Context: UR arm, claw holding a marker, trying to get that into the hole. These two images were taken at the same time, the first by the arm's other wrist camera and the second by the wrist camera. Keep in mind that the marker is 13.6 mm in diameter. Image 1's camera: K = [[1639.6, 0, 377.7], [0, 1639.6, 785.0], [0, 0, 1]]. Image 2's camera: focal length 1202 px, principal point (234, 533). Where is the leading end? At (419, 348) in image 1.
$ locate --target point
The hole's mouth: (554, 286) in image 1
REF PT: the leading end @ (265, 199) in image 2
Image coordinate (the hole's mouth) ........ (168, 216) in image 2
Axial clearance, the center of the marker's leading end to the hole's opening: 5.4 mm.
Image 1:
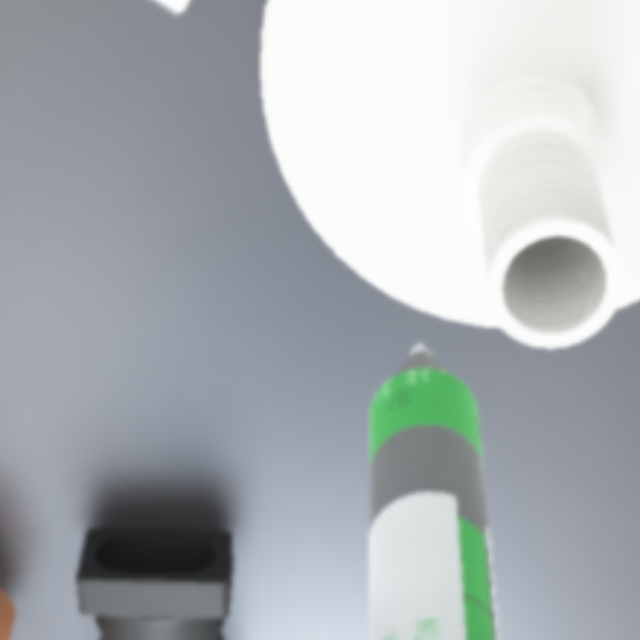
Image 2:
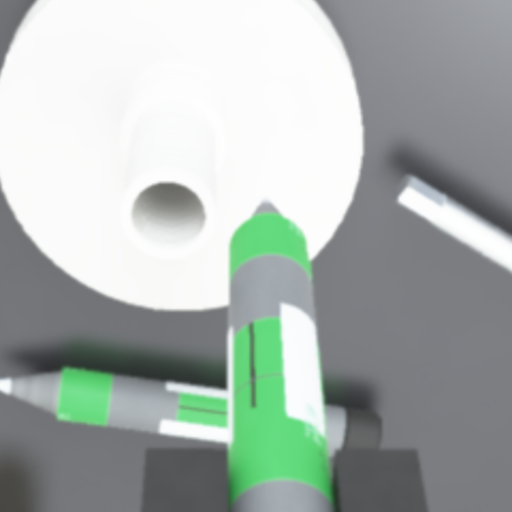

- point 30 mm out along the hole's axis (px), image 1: (575, 402)
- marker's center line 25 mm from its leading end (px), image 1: (424, 449)
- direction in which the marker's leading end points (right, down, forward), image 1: [0.00, -0.68, 0.73]
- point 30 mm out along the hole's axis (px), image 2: (162, 304)
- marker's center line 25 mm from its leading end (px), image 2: (269, 273)
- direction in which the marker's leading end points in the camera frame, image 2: [0.00, -0.68, 0.73]
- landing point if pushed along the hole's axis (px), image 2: (265, 185)
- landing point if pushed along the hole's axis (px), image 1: (419, 329)
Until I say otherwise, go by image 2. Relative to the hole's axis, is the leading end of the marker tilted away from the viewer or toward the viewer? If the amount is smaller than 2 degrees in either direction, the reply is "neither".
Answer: neither
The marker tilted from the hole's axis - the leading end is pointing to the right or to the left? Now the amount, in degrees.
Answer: 0 degrees
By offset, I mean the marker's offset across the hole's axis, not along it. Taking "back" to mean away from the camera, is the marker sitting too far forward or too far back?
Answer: too far forward
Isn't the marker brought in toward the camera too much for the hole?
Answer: Yes
